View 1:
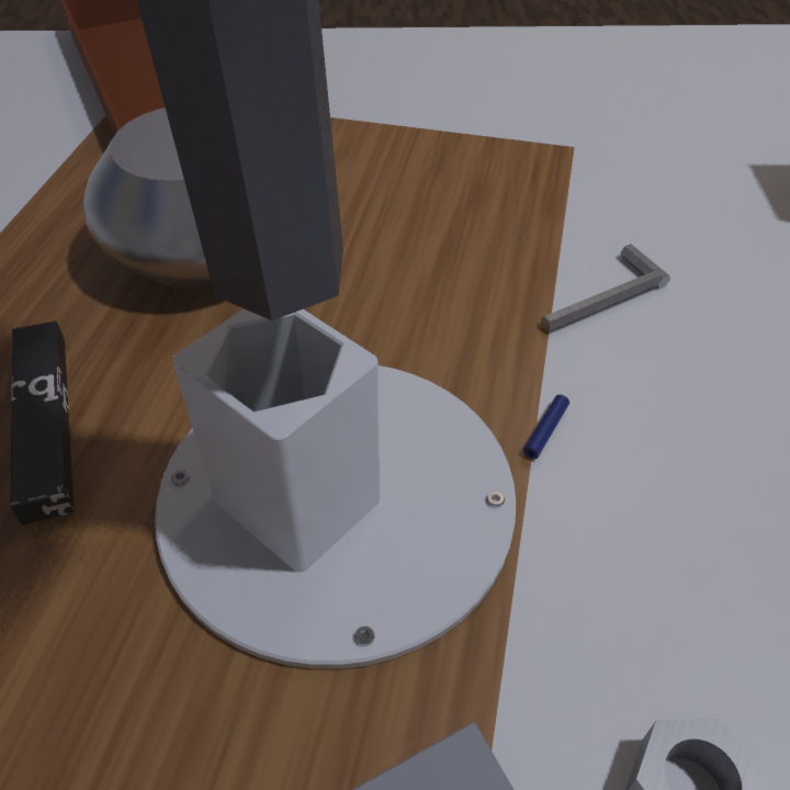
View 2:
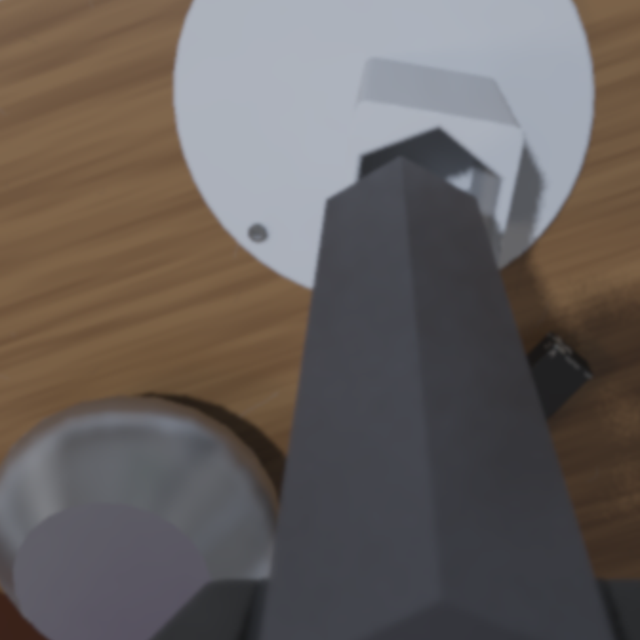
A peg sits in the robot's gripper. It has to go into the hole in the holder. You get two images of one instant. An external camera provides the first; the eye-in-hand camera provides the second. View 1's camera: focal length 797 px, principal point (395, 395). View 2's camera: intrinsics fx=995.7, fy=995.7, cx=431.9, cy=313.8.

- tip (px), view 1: (280, 272)
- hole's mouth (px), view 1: (274, 358)
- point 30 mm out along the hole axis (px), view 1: (263, 282)
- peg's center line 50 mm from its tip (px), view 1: (251, 104)
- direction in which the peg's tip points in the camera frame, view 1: [0.03, 0.66, 0.75]
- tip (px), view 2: (401, 239)
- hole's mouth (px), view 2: (425, 207)
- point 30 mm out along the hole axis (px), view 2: (428, 245)
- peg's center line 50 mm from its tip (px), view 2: (408, 333)
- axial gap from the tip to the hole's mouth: 29.8 mm
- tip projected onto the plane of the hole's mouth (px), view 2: (401, 202)
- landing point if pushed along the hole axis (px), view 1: (290, 348)
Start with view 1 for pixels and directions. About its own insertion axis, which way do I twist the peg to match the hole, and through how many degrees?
Clockwise, through 10 degrees.
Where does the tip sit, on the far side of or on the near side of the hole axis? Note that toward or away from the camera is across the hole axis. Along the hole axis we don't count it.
far side
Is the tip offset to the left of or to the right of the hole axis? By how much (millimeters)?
right, 5.2 mm
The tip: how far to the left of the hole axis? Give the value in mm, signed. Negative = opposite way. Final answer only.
-5.2
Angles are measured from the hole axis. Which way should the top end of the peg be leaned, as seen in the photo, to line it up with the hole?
Right
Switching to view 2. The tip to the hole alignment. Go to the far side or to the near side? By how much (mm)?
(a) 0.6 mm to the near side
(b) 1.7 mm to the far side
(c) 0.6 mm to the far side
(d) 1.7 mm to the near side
b
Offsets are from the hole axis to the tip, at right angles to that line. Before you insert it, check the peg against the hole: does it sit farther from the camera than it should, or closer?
Closer
